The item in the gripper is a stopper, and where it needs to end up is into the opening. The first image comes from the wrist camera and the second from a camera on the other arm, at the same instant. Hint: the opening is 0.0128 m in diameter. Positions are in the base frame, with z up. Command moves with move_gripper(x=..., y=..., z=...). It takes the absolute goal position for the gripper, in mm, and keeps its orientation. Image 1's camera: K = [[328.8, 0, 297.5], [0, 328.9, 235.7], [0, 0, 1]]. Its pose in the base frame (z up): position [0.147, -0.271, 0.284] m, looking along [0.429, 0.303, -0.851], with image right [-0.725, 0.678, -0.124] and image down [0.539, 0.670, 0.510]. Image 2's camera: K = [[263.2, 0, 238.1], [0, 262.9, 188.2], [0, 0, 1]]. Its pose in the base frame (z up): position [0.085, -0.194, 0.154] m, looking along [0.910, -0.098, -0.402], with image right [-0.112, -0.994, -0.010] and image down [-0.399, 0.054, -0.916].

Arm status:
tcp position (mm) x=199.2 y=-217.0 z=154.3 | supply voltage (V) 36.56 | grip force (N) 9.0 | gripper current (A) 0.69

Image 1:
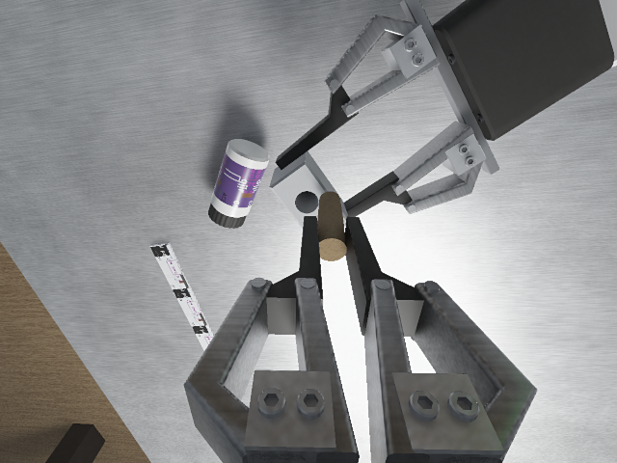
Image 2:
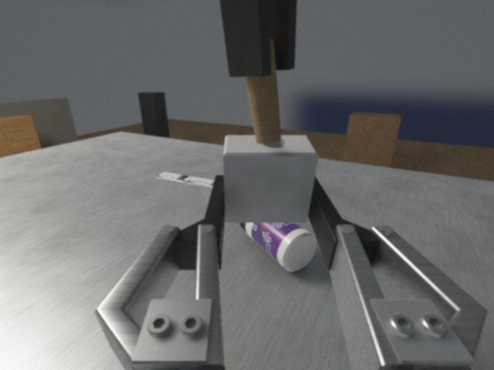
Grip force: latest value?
9.0 N

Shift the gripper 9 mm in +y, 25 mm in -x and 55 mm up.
move_gripper(x=174.2, y=-208.0, z=209.3)
